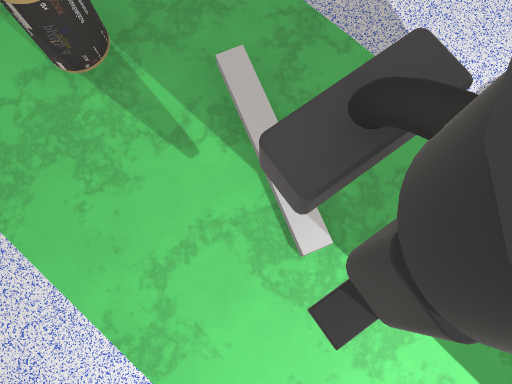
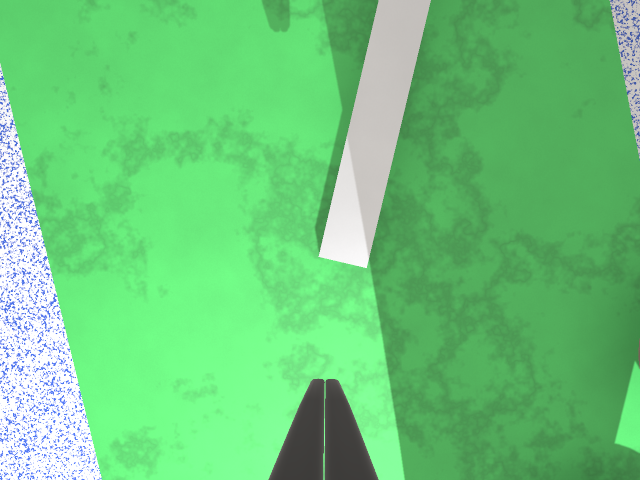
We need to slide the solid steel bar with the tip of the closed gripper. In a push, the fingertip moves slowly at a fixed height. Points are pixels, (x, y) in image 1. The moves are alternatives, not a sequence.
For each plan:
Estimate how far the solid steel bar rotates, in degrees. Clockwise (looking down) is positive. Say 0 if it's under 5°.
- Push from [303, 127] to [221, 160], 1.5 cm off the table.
-31
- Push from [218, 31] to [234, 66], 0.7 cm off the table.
0
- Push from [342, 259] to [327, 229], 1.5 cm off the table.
0
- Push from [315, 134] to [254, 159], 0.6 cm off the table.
18
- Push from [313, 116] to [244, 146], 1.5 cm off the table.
-22
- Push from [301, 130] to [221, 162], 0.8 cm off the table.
-32
